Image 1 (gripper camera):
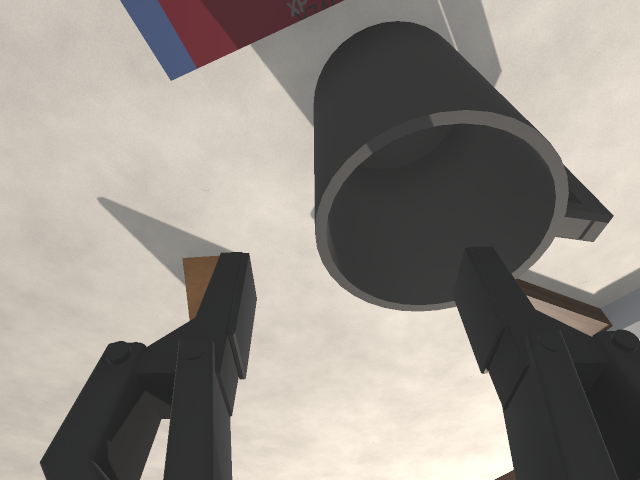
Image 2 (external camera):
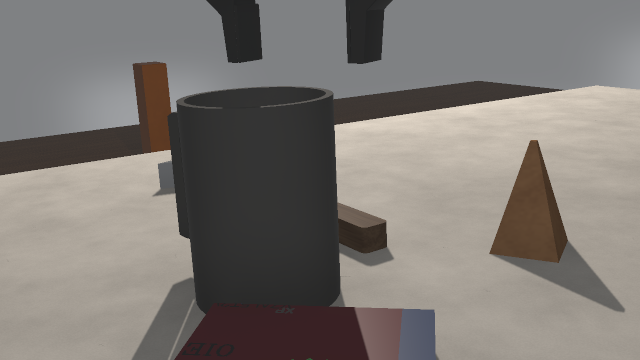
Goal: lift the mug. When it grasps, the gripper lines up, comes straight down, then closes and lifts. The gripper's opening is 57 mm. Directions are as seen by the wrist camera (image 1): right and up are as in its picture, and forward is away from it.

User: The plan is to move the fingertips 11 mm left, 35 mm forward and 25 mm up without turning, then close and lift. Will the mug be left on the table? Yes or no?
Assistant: No
